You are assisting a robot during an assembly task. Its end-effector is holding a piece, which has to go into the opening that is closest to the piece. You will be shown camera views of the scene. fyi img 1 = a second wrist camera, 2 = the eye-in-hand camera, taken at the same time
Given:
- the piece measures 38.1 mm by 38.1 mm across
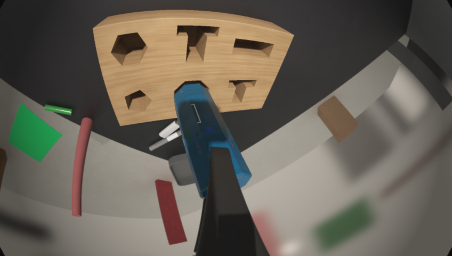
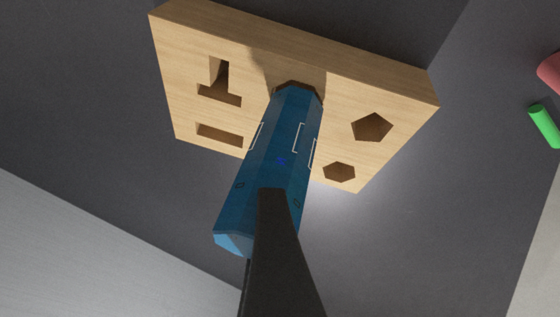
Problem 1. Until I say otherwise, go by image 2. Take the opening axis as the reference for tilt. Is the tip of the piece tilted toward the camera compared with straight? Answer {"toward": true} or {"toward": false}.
{"toward": true}
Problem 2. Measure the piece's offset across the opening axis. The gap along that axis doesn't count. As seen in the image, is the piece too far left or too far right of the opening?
Too far right
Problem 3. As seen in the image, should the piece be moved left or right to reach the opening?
Left
